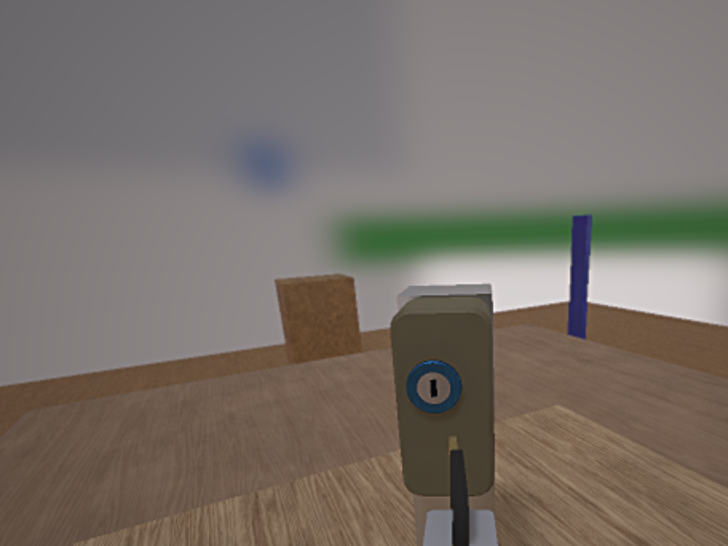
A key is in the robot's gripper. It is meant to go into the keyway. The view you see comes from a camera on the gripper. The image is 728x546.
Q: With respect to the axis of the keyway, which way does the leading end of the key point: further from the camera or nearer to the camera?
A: nearer

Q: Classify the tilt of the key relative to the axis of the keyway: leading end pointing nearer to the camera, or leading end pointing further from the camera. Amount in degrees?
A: nearer, 5 degrees

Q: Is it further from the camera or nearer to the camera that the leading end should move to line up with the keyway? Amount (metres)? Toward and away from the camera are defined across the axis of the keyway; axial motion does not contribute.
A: nearer, 0.0062 m

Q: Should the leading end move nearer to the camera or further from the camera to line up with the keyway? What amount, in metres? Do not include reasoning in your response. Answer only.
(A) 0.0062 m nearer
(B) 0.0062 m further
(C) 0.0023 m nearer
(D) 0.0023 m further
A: A

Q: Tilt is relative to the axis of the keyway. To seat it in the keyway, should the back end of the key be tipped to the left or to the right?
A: left

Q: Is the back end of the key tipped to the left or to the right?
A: right

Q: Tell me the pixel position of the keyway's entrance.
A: (433, 388)

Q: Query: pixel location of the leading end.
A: (452, 440)

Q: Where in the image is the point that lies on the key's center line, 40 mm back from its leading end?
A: (460, 533)

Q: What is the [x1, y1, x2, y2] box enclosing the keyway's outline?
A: [429, 379, 437, 397]

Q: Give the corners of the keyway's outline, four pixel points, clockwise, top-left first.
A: (429, 379), (436, 379), (437, 397), (430, 397)

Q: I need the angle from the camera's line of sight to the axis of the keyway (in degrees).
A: 22 degrees

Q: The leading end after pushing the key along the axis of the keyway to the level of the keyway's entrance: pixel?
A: (456, 408)

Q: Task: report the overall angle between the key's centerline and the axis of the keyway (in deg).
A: 9 degrees
